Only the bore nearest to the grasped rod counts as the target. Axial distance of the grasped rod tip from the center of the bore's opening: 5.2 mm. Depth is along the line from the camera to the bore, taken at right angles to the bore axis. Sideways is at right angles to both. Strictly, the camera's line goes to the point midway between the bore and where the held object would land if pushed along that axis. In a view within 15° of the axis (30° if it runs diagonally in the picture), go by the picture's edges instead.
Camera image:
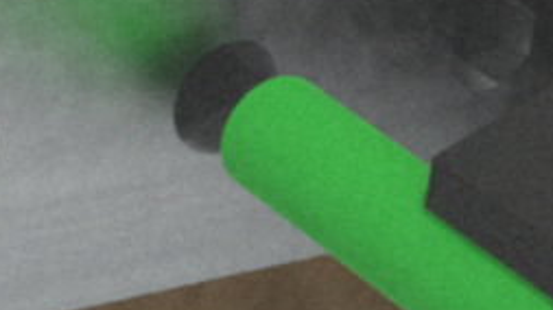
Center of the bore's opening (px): [225, 97]
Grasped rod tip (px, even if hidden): [262, 125]
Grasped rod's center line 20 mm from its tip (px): [416, 237]
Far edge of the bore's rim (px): [261, 124]
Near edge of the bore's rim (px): [189, 70]
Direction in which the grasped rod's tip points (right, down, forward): [-0.44, -0.48, 0.75]
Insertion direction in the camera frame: [-0.44, -0.48, 0.76]
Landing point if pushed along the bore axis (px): [225, 97]
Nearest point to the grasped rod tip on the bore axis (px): [263, 125]
